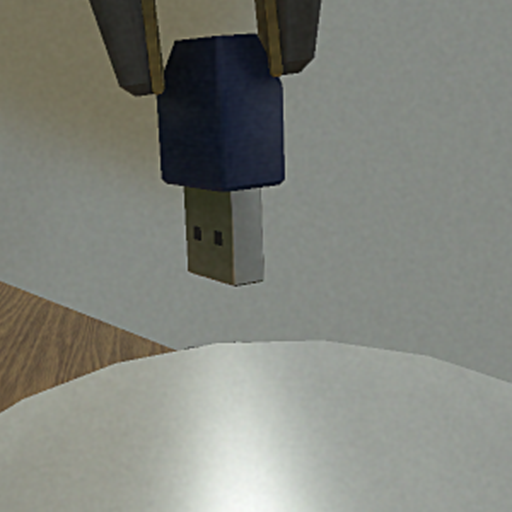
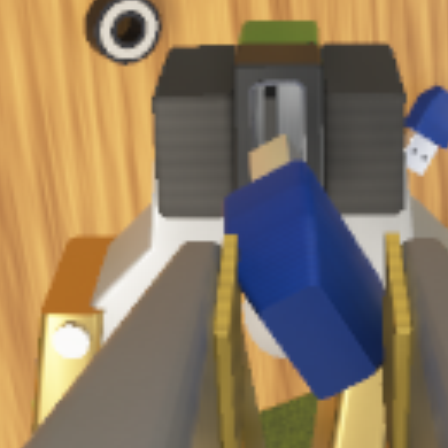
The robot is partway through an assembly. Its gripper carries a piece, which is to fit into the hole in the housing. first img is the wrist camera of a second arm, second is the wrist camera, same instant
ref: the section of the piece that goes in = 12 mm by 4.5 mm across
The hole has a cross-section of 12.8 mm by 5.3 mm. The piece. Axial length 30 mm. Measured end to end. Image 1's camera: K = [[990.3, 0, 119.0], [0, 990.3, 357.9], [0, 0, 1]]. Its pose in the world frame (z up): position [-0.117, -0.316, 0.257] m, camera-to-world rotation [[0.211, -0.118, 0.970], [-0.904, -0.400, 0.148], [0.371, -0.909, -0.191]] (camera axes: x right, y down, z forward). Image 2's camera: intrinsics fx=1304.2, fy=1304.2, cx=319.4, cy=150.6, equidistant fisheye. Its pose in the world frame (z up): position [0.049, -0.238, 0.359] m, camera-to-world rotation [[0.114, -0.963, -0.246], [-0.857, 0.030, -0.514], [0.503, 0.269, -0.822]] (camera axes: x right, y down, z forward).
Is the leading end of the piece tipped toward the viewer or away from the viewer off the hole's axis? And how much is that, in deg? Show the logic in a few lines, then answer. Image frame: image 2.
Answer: If it were straight, the piece would be seen about 17° from end-on
It's seen about 27° from end-on
Its rear end leans 27 - 17 = 10° away from the viewer, so its leading end points toward the viewer
Final answer: Toward, 10 degrees
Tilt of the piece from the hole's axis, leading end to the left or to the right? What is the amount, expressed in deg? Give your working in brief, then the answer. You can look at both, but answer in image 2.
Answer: Leading end at (295, 186)
20 mm back along its center line: (309, 285)
If it were straight, that would be at (295, 251)
The difference has a component of 14.6 px to the right
At about 11.09 px/mm, that's 14.6 / 11.09 = 1.3 mm
Its rear end leans asin(1.3 / 20) = 4° that way, so its leading end points to the left
Final answer: Left, 4 degrees
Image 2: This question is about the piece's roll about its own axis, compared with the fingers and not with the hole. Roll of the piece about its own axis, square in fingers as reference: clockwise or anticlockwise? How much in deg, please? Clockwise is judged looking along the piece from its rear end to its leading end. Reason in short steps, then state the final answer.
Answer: Across its leading end, its midline runs from (276, 196) to (314, 176)
Square in the fingers, that would run from (273, 187) to (316, 185)
So it's rolled about 29° anticlockwise
Final answer: Anticlockwise, 29 degrees
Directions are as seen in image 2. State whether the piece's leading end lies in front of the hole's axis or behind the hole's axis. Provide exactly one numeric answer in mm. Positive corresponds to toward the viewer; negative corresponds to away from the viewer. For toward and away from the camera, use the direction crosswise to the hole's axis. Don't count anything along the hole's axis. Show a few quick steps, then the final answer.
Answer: Image 2: leading end at (295, 186), hole at (278, 141)
Image 1: leading end at (224, 276), hole at (218, 350)
Let g be the gap along the axis, d the offset away from image 2's camera, and s the offset to the right in image 2
s ≈ 1.9 mm
In image 2 it looks 4.7 mm out along the axis: 0.26 g + 0.97 d - 0.02 s = 4.7
In image 1 it looks 9.4 mm out along the axis: 0.99 g - 0.11 d = 9.4
Solving: g = 9.7 mm, d = 2.3 mm
Final answer: -2.3
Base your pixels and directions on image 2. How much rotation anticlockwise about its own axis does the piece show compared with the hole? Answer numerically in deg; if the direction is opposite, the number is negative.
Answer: 29
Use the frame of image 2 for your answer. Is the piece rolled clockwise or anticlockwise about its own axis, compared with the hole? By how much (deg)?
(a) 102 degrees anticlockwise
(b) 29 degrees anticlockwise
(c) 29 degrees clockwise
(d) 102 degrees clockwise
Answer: b
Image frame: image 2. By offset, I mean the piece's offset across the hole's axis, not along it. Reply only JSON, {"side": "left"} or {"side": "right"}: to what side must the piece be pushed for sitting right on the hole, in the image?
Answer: {"side": "left"}
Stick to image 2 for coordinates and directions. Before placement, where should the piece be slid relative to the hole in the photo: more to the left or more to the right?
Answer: It should be slid more to the left.
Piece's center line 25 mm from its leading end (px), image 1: (216, 76)
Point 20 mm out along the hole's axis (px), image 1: (202, 199)
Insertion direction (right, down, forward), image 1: [0.12, 0.99, 0.11]
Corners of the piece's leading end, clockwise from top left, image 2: (247, 152), (285, 131), (341, 219), (305, 239)
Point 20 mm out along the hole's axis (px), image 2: (276, 194)
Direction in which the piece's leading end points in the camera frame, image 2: [-0.08, -0.42, 0.90]
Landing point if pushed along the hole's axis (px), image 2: (295, 161)
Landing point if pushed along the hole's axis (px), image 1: (232, 351)
